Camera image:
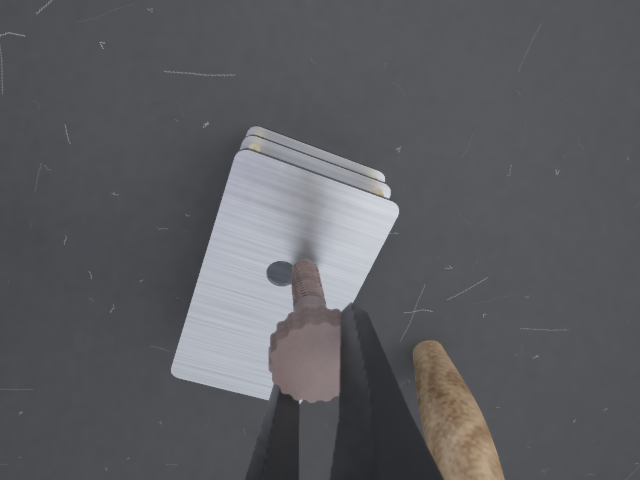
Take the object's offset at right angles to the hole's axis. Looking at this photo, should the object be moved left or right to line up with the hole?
It should be moved left.
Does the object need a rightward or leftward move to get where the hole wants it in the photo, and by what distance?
Leftward, 9.6 mm
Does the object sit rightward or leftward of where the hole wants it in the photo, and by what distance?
Rightward, 9.6 mm
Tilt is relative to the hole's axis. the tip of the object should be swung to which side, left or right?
right
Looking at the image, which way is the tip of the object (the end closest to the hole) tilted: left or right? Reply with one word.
left
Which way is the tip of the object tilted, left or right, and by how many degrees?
Left, 4 degrees
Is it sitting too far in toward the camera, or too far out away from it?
Too far in toward the camera
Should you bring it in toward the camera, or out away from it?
Out away from it
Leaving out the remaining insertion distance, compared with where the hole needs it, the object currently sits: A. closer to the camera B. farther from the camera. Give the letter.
A
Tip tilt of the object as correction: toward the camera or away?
As correction, the tip should be tilted 6° toward the camera.
